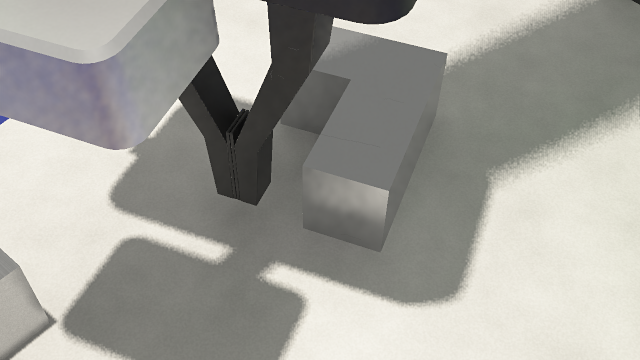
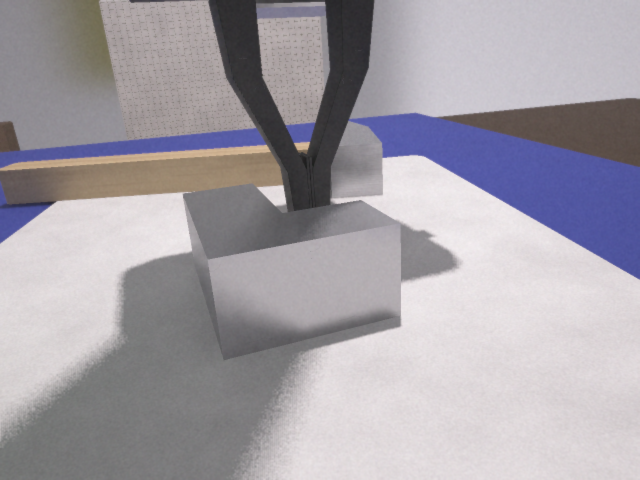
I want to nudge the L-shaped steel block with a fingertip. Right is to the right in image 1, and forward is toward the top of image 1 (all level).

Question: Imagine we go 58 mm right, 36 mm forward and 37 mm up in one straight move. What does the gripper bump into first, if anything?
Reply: The L-shaped steel block
